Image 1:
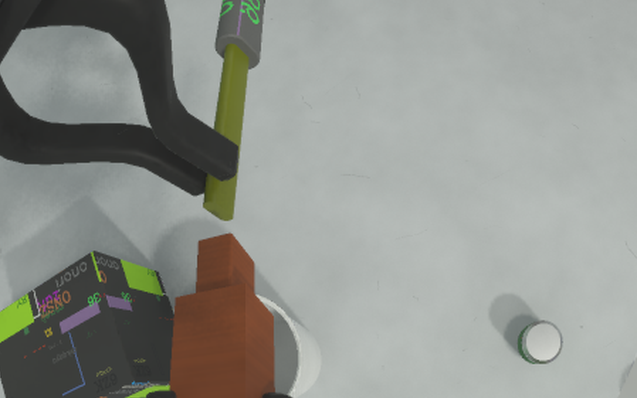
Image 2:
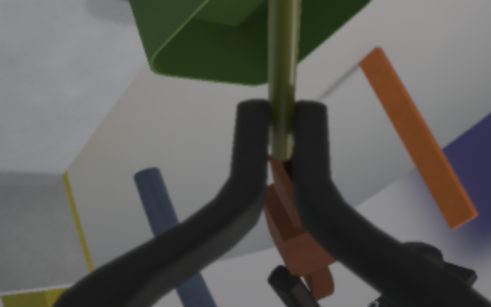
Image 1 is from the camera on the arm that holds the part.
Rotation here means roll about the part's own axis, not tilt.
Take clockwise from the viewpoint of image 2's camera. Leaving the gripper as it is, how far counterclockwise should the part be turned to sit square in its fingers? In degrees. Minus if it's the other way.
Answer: 25
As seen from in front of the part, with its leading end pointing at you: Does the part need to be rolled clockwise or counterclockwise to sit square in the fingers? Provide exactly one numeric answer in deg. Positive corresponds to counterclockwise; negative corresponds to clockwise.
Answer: 25
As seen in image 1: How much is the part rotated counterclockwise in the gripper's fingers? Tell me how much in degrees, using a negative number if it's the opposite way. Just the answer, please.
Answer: 25
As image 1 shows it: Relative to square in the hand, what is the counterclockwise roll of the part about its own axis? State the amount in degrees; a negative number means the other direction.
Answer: 25
